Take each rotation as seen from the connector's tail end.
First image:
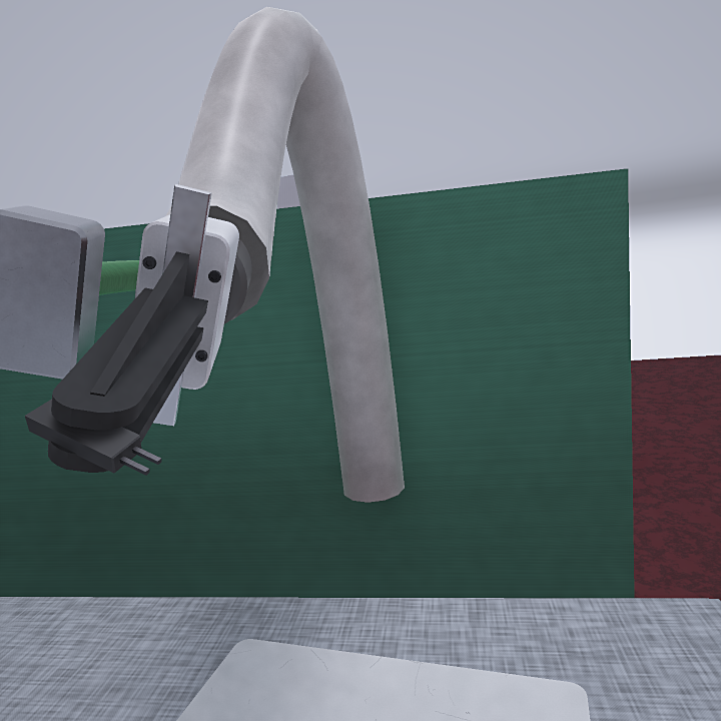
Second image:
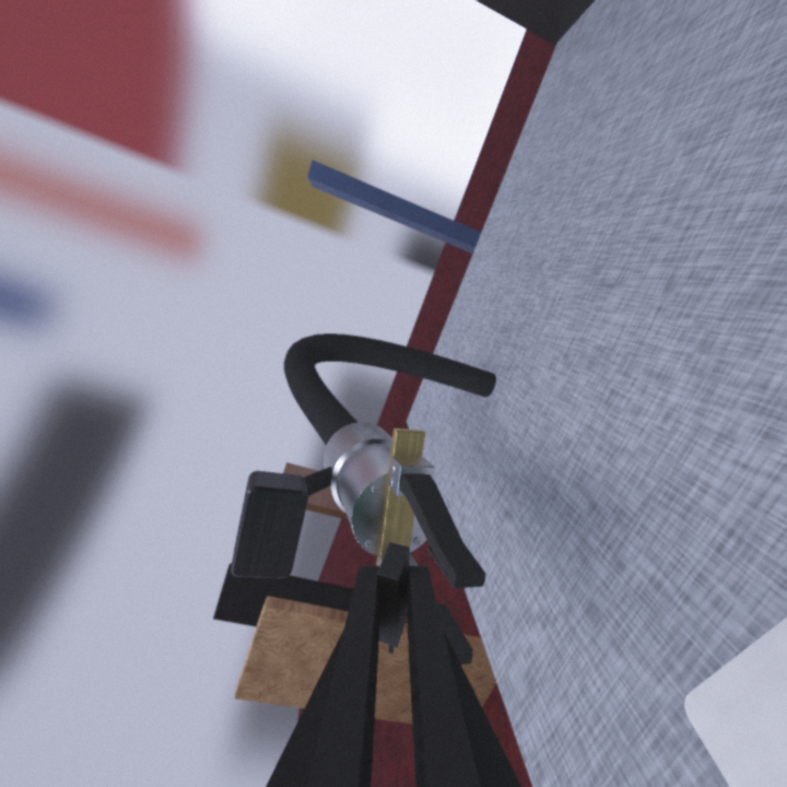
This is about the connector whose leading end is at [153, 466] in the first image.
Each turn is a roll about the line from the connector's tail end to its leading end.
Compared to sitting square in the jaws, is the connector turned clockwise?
Yes
